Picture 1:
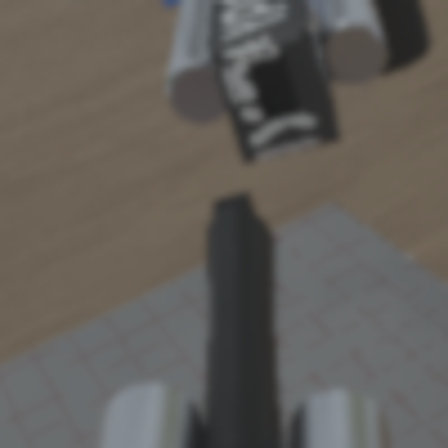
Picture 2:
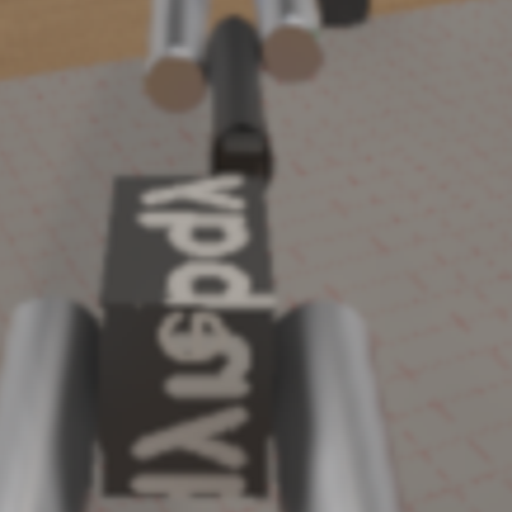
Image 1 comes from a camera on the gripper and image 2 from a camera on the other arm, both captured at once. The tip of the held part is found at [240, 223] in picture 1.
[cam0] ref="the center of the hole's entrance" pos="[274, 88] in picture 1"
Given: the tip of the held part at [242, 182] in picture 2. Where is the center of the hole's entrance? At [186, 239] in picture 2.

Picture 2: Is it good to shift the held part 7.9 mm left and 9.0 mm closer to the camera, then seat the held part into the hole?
No. Swing the held part's back end 4° closer to the camera, pivoting on its tip. Then make that move, and slide it straight in.
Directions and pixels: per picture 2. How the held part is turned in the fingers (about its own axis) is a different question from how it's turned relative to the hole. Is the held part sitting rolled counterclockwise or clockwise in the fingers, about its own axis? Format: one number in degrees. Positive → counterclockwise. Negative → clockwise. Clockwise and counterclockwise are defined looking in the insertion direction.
18
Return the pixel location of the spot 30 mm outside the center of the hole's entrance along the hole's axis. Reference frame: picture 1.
[277, 165]
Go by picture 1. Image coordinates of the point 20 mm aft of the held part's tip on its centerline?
[241, 301]
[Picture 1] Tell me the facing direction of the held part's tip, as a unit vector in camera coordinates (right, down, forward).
[-0.03, -0.36, 0.93]
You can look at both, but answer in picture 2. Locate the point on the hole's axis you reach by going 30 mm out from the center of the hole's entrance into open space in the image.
[188, 126]
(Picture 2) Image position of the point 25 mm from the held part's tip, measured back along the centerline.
[237, 114]
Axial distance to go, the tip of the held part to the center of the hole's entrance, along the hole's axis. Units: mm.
29.0 mm
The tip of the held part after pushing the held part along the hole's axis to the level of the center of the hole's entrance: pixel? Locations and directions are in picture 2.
[249, 299]
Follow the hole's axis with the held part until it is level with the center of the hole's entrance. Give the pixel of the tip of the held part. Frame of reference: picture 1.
[242, 143]
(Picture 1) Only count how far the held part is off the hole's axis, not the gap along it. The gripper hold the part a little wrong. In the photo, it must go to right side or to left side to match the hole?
Right side
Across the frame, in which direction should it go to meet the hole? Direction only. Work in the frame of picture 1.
right
